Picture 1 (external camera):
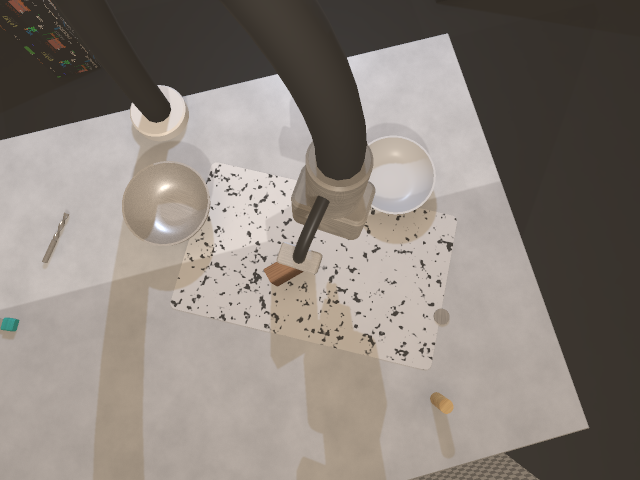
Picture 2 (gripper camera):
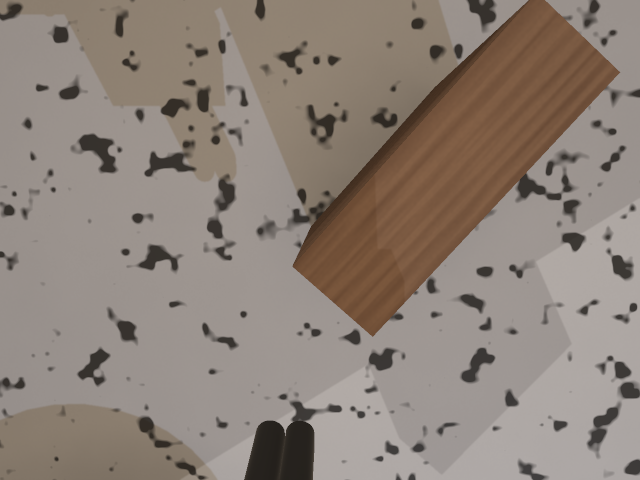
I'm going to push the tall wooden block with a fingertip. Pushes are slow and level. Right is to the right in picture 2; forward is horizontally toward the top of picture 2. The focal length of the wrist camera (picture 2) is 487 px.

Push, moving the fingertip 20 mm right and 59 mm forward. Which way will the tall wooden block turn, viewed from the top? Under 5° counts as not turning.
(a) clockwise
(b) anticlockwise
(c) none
a

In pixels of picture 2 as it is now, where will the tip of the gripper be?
(365, 203)

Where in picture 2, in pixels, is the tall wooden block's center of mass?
(412, 175)
